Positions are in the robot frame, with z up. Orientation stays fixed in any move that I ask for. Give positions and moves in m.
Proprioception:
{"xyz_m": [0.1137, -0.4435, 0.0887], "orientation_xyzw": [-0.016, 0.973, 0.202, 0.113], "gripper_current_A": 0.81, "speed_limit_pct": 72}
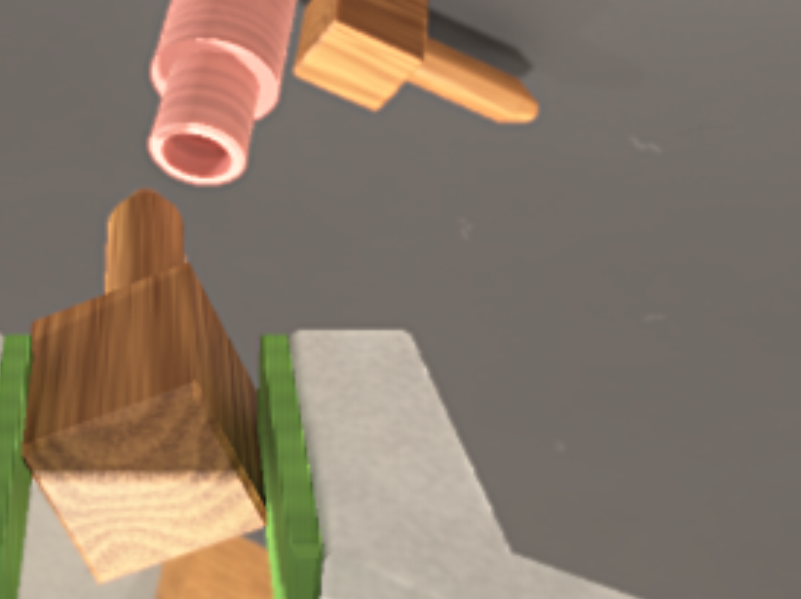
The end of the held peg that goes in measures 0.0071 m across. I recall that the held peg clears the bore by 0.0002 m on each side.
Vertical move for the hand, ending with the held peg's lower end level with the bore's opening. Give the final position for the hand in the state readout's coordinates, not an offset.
[0.1137, -0.4435, 0.0810]
